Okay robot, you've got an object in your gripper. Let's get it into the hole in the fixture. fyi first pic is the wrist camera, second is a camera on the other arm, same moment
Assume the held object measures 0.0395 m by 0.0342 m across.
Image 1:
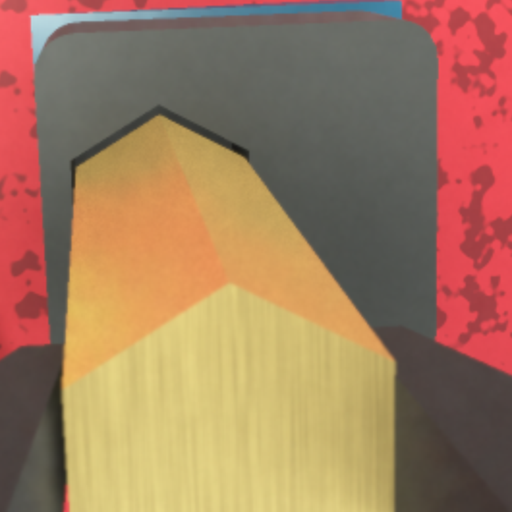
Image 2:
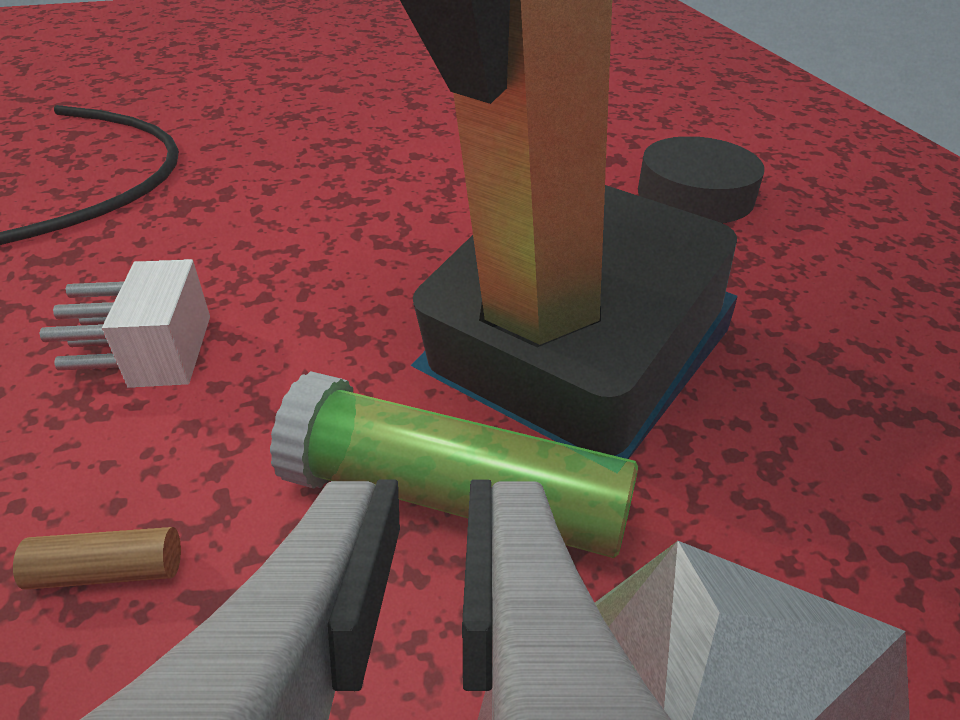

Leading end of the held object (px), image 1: [163, 209]
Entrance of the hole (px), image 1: [162, 205]
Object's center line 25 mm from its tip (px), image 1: [173, 246]
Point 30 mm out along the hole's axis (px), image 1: [174, 250]
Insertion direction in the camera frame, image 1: [-0.12, -0.16, 0.98]
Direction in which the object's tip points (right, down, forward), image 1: [-0.12, -0.16, 0.98]
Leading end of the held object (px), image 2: [543, 296]
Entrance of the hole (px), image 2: [541, 296]
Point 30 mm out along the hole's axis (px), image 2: [536, 218]
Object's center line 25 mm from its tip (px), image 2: [540, 232]
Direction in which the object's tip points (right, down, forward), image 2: [0.09, 0.64, 0.77]
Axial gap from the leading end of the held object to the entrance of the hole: 0 mm
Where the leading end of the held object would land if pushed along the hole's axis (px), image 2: [543, 297]
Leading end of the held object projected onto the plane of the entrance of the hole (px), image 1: [163, 209]
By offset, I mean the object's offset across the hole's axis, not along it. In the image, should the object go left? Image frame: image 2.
Yes
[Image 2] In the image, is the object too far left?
No
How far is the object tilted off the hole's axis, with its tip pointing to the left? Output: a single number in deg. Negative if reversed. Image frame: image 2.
0
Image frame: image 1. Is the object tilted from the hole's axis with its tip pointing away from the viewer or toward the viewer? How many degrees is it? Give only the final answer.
0°
